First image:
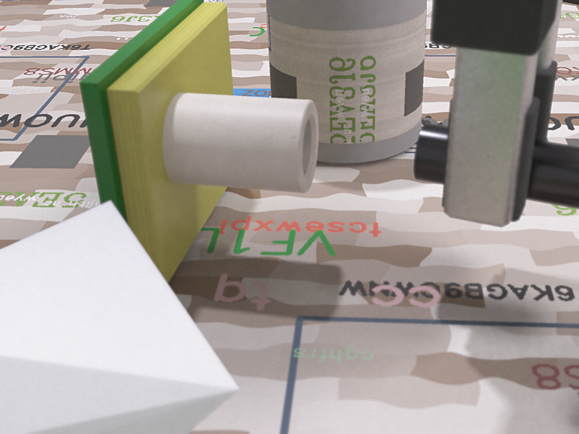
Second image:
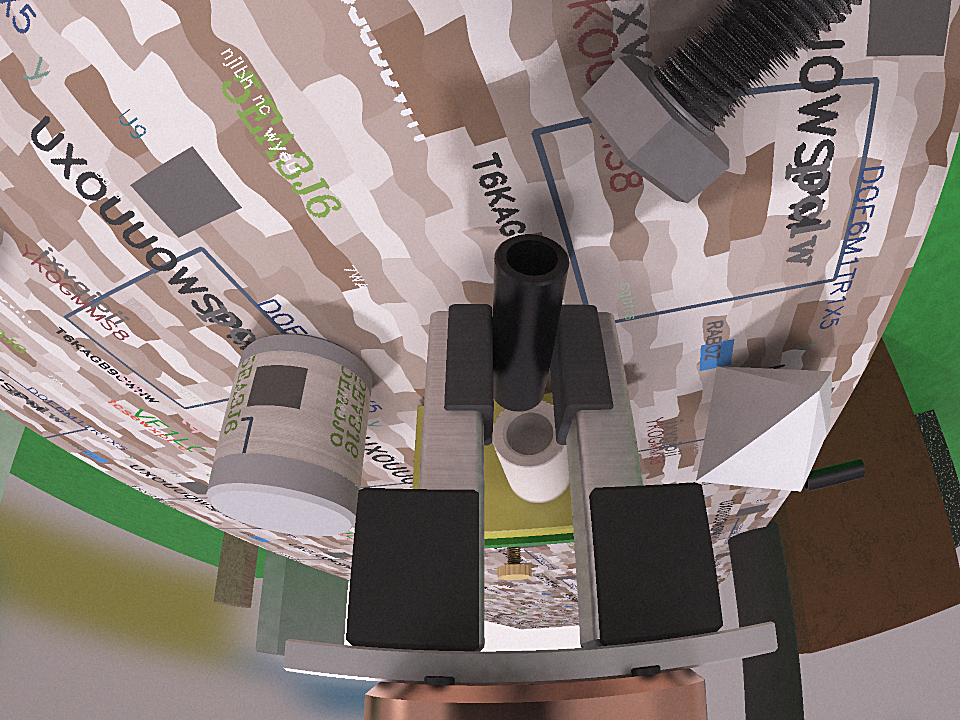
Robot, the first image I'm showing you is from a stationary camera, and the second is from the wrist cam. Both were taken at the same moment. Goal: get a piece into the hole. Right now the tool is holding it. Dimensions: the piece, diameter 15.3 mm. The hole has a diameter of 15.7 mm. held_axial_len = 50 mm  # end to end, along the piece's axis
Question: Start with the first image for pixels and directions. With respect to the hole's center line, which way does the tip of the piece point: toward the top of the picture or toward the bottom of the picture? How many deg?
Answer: Up, 6°

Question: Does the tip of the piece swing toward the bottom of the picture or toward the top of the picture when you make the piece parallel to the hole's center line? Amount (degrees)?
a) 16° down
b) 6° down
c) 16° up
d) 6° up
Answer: b

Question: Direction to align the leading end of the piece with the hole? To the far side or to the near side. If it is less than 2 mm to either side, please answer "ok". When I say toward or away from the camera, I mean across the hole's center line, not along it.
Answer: ok

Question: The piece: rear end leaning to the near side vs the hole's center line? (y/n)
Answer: Yes

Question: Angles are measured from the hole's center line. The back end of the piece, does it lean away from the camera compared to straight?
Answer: No
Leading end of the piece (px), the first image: (422, 151)
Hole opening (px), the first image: (309, 146)
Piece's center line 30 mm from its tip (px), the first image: (538, 170)
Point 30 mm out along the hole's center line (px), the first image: (420, 154)
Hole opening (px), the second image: (529, 432)
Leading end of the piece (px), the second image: (517, 387)
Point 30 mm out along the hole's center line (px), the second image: (517, 385)
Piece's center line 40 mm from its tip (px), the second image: (528, 289)
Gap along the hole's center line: 30.5 mm
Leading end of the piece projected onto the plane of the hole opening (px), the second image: (529, 434)
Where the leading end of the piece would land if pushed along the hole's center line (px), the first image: (309, 143)
